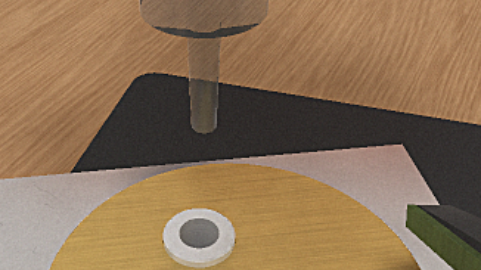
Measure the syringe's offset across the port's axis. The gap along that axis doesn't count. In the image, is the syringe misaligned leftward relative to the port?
No

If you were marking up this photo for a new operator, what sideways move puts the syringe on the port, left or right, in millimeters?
Left, 0.8 mm

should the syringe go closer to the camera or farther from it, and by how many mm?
closer to the camera, 4.7 mm

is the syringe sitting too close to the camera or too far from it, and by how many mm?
too far from the camera, 4.7 mm
